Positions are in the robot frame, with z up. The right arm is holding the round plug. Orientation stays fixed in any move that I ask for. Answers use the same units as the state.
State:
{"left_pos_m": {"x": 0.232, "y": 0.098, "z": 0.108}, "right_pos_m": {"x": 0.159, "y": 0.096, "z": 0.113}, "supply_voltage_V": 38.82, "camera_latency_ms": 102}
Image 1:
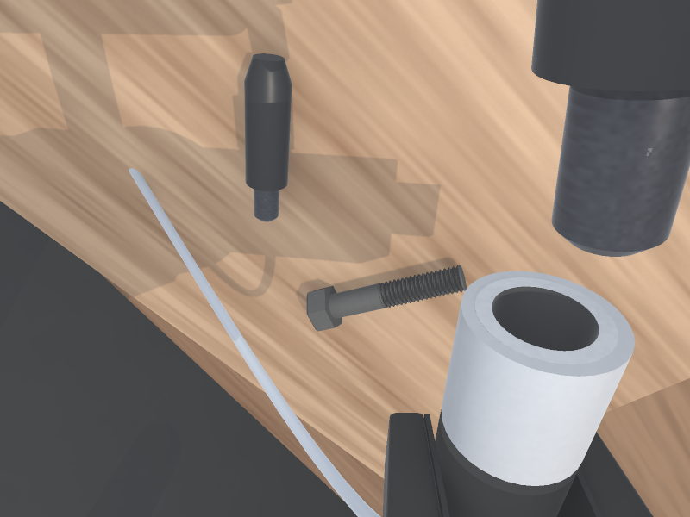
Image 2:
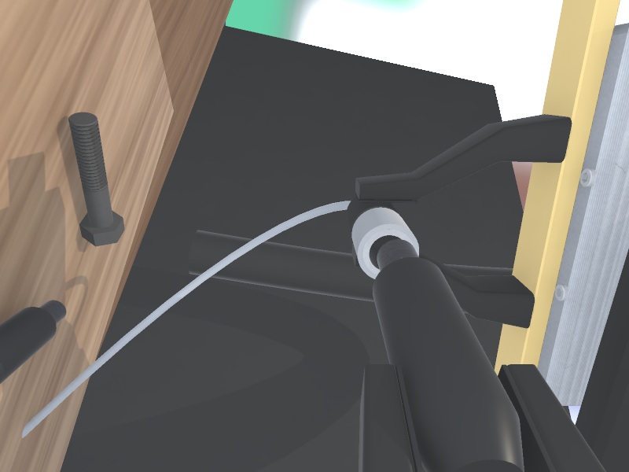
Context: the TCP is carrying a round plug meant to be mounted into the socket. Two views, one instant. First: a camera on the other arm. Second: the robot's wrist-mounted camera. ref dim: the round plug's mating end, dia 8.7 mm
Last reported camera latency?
102 ms
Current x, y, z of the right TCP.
{"x": 0.159, "y": 0.096, "z": 0.113}
